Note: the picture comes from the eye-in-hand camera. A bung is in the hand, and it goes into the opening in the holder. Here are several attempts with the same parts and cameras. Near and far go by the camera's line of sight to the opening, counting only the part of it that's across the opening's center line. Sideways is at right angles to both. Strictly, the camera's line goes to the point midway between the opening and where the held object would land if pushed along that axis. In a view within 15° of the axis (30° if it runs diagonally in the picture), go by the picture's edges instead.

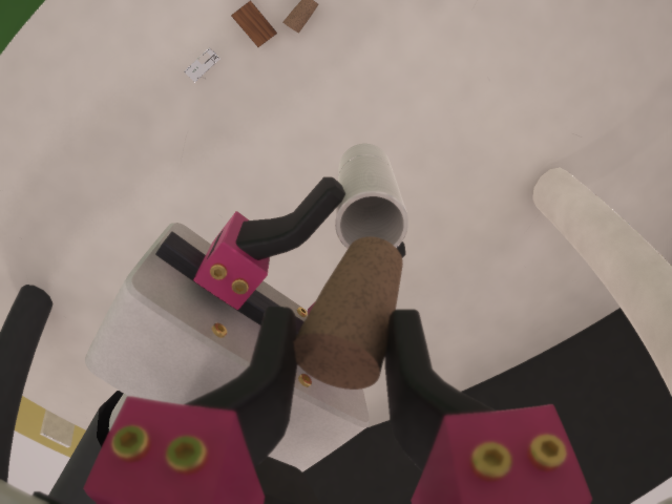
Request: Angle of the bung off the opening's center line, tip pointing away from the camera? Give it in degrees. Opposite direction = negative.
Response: -5
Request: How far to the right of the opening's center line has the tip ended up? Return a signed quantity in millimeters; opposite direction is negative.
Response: 0
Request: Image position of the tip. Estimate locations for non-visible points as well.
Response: (374, 260)

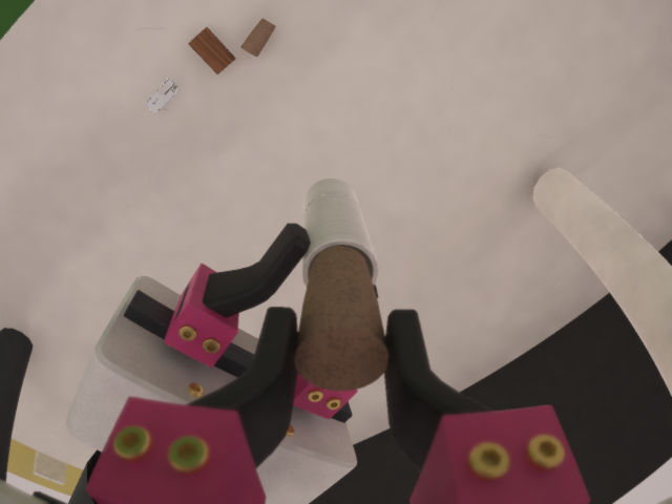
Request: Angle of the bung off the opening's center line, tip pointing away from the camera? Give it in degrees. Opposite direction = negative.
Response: 0
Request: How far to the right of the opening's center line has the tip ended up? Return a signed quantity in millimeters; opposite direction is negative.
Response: 0
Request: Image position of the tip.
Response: (339, 270)

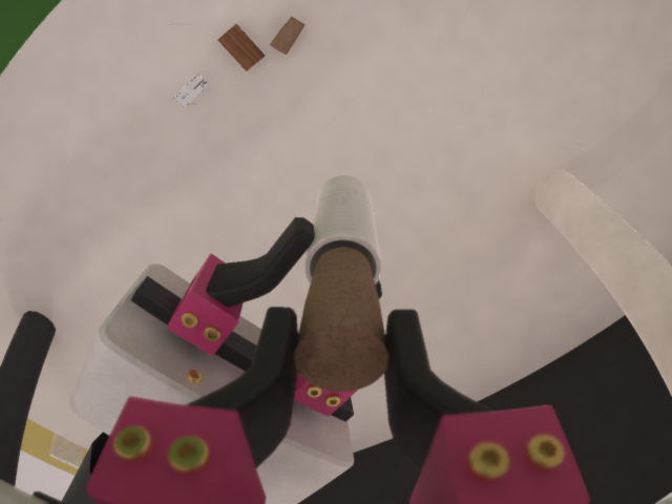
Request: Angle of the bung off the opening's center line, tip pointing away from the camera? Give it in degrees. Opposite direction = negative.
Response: 0
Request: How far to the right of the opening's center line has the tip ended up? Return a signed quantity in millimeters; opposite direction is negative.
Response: 0
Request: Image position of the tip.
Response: (343, 271)

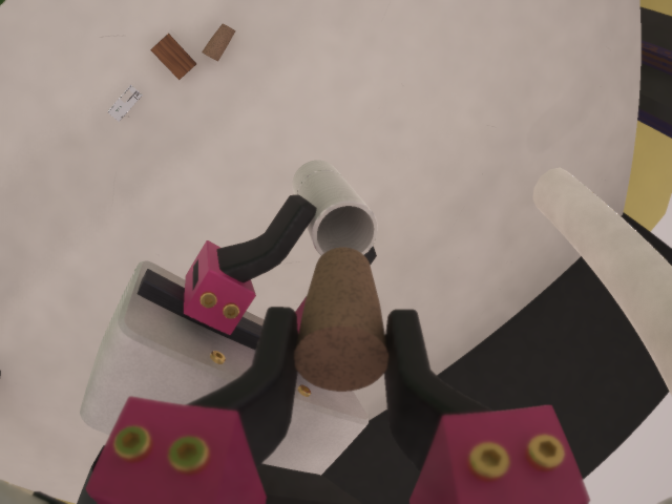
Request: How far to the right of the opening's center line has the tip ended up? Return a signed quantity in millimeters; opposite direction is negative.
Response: -6
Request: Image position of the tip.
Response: (343, 271)

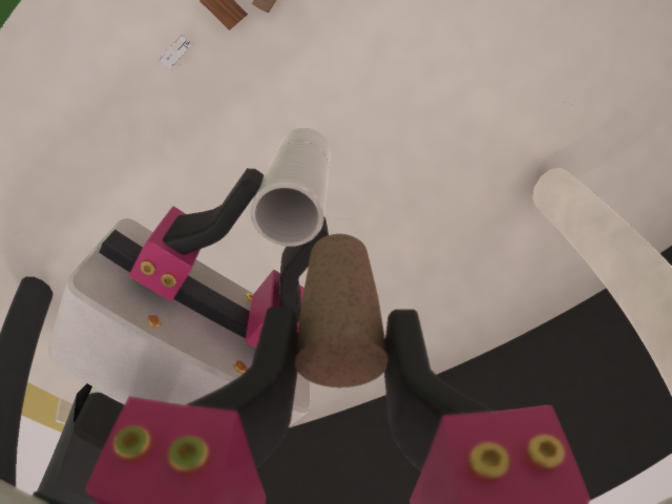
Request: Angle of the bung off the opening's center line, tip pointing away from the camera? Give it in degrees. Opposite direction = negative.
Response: -4
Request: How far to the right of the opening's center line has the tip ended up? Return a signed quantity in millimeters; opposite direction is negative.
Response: 16
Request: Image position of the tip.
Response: (339, 256)
